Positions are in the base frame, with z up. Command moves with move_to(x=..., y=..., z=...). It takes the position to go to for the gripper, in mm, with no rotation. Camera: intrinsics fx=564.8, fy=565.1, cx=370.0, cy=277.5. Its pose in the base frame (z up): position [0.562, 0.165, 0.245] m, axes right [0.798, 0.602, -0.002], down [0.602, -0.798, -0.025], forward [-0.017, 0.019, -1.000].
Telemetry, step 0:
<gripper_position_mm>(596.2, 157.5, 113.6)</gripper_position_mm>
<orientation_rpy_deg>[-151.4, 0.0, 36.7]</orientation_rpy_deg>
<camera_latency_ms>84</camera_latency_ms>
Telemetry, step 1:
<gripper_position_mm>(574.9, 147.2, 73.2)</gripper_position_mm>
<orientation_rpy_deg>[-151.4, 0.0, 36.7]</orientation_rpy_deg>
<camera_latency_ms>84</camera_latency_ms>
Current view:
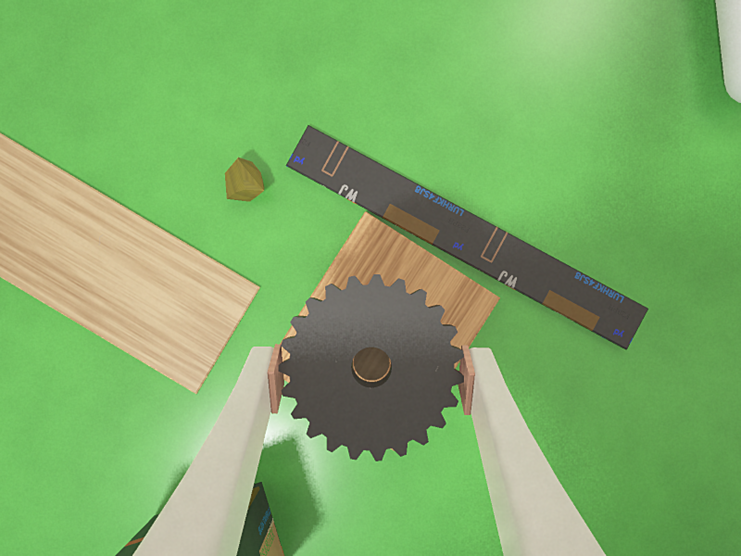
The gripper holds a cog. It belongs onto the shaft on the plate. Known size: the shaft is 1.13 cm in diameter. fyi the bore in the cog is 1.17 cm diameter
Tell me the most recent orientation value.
[-151.4, 0.0, 36.7]

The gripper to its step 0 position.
move_to(x=596.2, y=157.5, z=113.6)

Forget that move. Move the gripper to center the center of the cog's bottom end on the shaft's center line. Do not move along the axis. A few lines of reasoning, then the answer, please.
Now at (574.9, 147.2, 73.2)
Move by (0.1, -0.1, 0.0)
x: 574.9 + 0.1 = 575.0
y: 147.2 - 0.1 = 147.1
z: 73.2 + 0.0 = 73.2
Final answer: move_to(x=575.0, y=147.1, z=73.2)
